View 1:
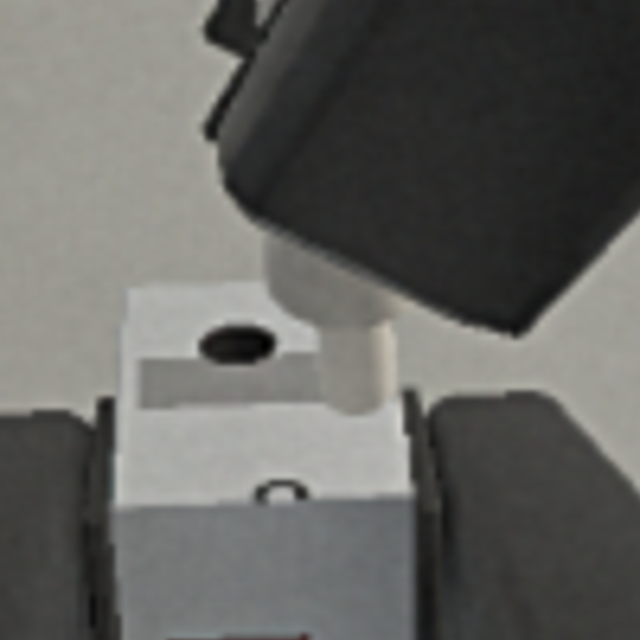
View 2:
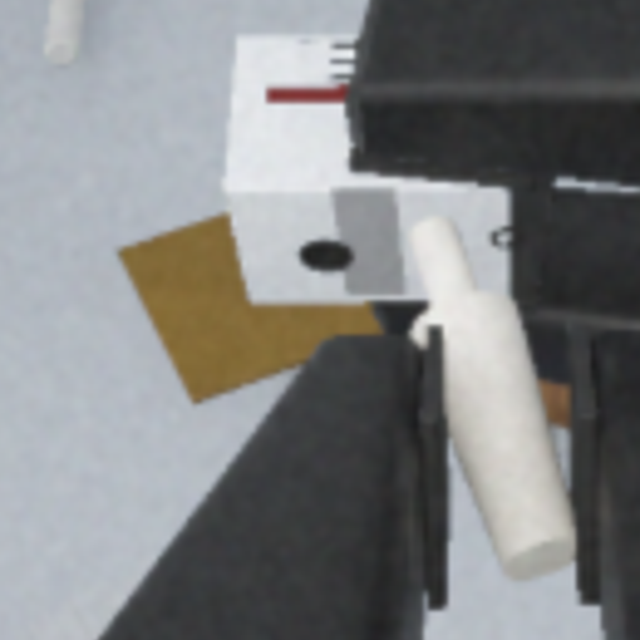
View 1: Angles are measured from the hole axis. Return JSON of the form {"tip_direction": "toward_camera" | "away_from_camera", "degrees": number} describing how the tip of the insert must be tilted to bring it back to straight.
{"tip_direction": "toward_camera", "degrees": 16}
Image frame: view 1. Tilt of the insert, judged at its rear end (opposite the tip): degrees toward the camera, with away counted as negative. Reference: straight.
16°
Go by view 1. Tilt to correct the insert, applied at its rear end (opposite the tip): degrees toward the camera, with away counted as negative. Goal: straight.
-16°
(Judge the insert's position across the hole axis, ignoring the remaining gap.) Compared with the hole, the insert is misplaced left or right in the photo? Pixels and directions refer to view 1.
Right
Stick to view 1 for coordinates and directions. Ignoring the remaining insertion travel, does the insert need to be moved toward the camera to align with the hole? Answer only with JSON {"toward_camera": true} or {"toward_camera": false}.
{"toward_camera": false}
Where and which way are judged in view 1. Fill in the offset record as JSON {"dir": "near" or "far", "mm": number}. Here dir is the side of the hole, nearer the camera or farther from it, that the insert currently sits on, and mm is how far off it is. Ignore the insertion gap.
{"dir": "near", "mm": 9}
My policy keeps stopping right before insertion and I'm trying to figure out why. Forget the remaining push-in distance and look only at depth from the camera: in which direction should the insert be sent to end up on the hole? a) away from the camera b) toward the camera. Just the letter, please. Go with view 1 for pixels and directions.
a
